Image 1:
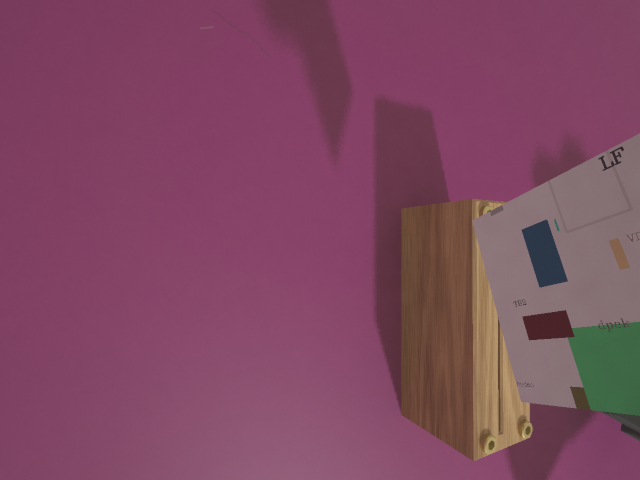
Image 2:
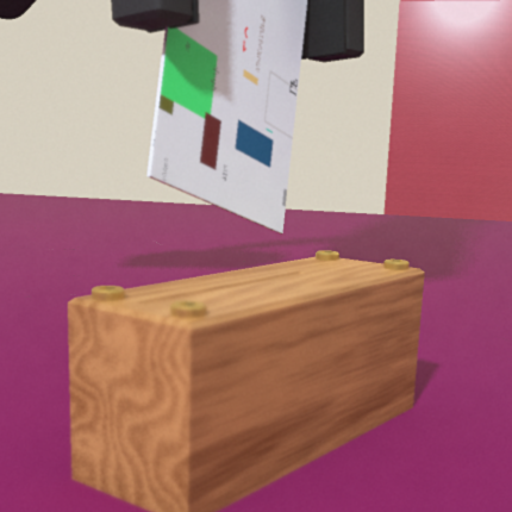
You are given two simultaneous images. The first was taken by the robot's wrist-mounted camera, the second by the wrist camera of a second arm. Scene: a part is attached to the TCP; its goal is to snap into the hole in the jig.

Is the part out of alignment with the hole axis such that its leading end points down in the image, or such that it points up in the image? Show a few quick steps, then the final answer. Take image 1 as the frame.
Leading end at [495, 304]
30 mm back along its center line: [598, 283]
If it were straight, that would be at [617, 324]
The difference has a component of 34.3 px up in the image
At about 4.44 px/mm, that's 34.3 / 4.44 = 7.7 mm
Its tail end leans asin(7.7 / 30) = 15° that way, so its leading end points down in the image
So: down

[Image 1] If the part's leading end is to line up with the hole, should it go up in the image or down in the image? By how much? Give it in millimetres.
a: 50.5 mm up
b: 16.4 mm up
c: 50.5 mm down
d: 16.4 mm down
d

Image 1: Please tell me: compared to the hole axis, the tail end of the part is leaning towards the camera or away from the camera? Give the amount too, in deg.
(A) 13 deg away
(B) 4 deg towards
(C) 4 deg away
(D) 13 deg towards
D

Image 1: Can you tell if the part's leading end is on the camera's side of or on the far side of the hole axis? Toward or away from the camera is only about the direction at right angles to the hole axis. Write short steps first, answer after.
Image 1: leading end at [495, 304], hole at [500, 357]
Image 2: leading end at [222, 208], hole at [231, 285]
Let g be the gap along the axis, d the offset away from image 1's camera, and s the offset downward in image 1
s ≈ -16.4 mm
In image 1 it looks -4.1 mm out along the axis: 0.83 g + 0.55 d + 0.04 s = -4.1
In image 2 it looks 19.4 mm out along the axis: 0.98 g - 0.14 d - 0.1 s = 19.4
Solving: g = 14.2 mm, d = -27.6 mm
So: camera's side
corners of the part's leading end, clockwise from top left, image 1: [472, 224], [474, 224], [521, 395], [519, 396]
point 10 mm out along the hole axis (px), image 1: [527, 365]
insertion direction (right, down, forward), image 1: [-0.46, 0.01, 0.89]
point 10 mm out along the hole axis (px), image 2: [232, 239]
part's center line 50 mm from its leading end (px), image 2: [243, 18]
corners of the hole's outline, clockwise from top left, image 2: [143, 301], [296, 272], [301, 273], [148, 302]
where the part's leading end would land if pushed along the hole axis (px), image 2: [220, 263]
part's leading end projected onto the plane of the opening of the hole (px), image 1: [457, 298]
